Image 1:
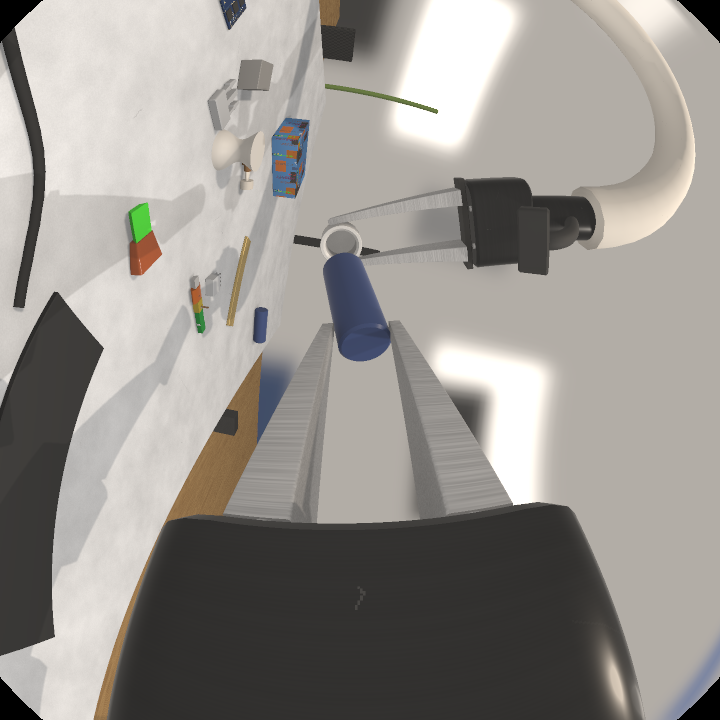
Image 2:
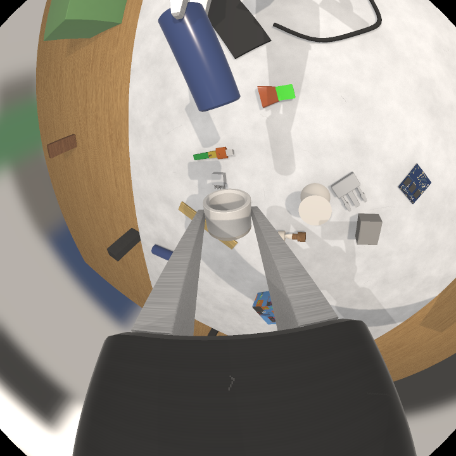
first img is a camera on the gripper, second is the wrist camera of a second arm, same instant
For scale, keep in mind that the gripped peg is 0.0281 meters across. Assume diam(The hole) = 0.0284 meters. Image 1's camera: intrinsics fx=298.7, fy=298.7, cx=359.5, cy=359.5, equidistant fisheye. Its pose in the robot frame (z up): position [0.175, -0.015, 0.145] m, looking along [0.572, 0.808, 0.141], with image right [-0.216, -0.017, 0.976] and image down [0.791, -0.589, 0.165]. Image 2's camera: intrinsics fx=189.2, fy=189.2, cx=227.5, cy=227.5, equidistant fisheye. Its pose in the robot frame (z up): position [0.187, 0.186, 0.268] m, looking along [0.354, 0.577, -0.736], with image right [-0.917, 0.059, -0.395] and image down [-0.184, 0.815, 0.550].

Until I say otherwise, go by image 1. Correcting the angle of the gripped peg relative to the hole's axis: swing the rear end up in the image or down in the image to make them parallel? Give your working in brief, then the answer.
Tip at (342, 269)
50 mm back along its center line: (357, 316)
If it were straight, that would be at (345, 300)
The difference has a component of 18.6 px down in the image
At about 1.62 px/mm, that's 18.6 / 1.62 = 11.5 mm
Its rear end leans asin(11.5 / 50) = 13° that way, so its tip points up in the image
So: Up
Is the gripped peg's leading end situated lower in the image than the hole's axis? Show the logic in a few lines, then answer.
Tip at (342, 269), hole at (341, 245)
Gap along the axis ≈ 71.4 mm
Pushed straight in, it lands at (341, 243)
Its miss has a component of 2.1 px up in the image
Scale that way ≈ 1.05 px/mm
Offset = 2.1 / 1.05 = 2.0 mm
So: No
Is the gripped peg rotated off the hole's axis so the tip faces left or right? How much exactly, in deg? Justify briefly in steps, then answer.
Tip at (342, 269)
50 mm back along its center line: (357, 316)
If it were straight, that would be at (345, 300)
The difference has a component of 11.9 px right
At about 1.83 px/mm, that's 11.9 / 1.83 = 6.5 mm
Its rear end leans asin(6.5 / 50) = 7° that way, so its tip points left
So: 7 degrees left
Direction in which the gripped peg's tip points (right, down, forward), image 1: [-0.20, -0.75, 0.62]
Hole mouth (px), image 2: (226, 199)
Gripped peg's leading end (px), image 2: (220, 104)
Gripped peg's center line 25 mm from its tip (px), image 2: (206, 70)
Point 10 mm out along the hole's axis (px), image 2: (225, 187)
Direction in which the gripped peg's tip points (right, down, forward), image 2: [0.33, 0.68, 0.65]
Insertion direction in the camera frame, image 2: [0.08, 0.78, 0.62]
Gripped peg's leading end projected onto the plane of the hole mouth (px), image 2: (229, 199)
